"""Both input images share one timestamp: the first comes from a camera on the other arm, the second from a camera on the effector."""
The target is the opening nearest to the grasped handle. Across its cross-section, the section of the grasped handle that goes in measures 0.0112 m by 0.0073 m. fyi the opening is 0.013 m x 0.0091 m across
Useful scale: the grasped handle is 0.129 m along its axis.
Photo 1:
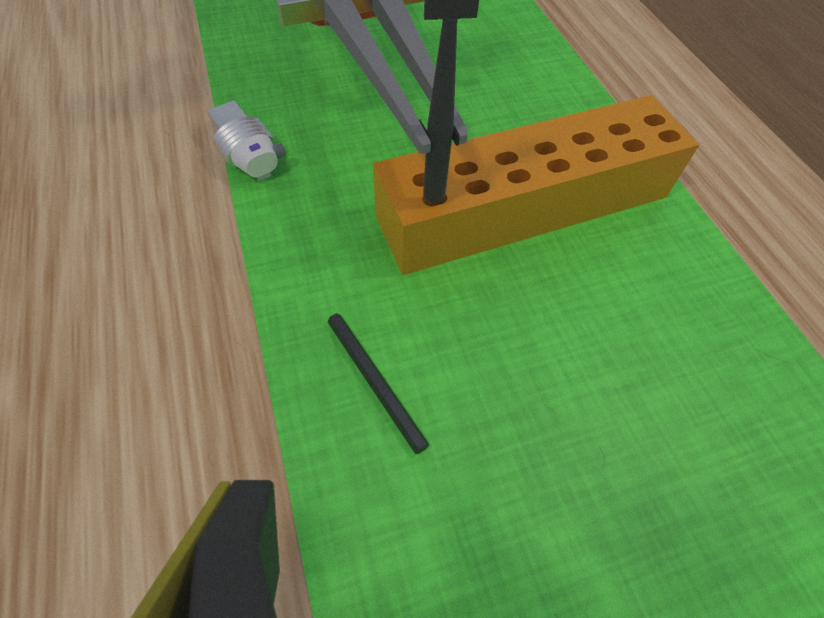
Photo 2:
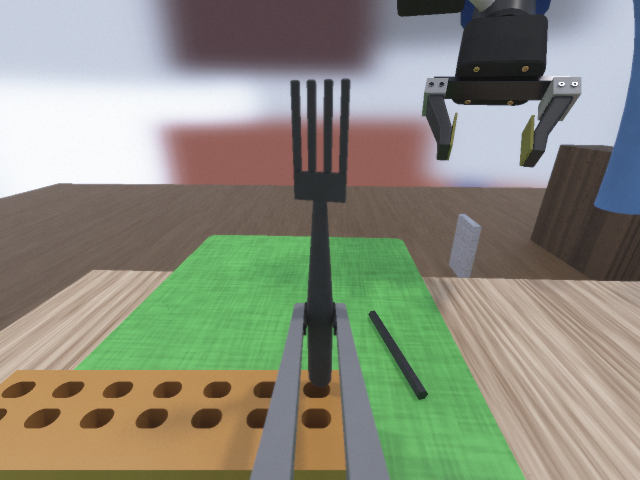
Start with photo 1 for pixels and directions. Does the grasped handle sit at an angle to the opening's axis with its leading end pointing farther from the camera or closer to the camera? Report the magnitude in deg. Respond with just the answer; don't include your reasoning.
0 degrees

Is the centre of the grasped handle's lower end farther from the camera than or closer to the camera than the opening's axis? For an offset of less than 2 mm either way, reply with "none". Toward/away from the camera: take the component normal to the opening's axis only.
Closer

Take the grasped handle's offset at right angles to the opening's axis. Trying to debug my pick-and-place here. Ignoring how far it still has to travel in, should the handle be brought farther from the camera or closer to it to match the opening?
Farther

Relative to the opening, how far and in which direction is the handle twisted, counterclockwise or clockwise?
It's twisted 14° clockwise.

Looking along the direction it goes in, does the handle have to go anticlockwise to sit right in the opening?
Yes

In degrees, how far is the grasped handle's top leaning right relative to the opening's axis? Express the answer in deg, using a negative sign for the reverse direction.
0

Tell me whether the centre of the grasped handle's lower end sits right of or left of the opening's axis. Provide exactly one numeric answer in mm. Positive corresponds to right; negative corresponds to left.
0

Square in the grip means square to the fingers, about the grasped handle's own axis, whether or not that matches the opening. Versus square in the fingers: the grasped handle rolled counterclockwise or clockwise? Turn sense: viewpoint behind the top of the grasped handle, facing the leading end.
Clockwise
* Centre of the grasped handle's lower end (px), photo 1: (433, 200)
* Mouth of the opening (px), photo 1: (434, 198)
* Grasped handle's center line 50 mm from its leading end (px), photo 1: (441, 115)
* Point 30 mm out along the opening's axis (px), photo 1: (439, 151)
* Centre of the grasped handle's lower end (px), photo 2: (319, 383)
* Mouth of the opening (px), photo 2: (316, 389)
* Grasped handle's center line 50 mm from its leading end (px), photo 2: (319, 296)
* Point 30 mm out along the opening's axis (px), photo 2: (316, 340)
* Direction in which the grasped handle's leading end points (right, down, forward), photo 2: [0.00, 0.92, 0.40]
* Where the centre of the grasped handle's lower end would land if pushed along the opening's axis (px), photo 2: (319, 385)
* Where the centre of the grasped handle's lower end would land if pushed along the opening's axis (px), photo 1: (433, 202)
